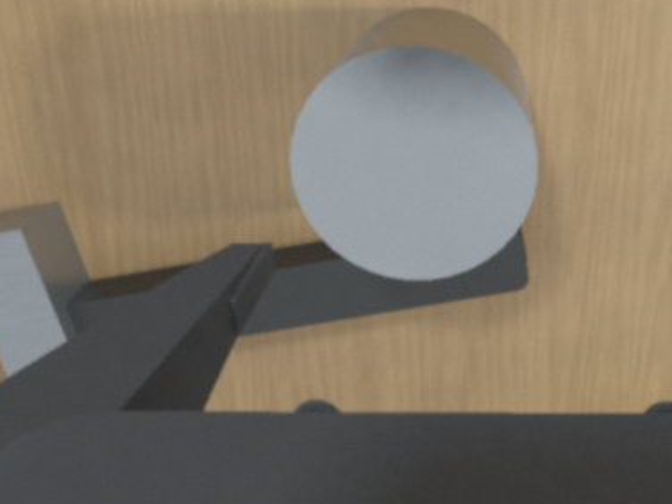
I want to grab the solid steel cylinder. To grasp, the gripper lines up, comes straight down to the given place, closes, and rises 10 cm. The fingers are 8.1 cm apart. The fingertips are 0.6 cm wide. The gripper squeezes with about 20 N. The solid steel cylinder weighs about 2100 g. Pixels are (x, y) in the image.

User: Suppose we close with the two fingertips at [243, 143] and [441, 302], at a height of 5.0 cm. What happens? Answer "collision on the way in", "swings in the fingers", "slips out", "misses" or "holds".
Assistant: slips out
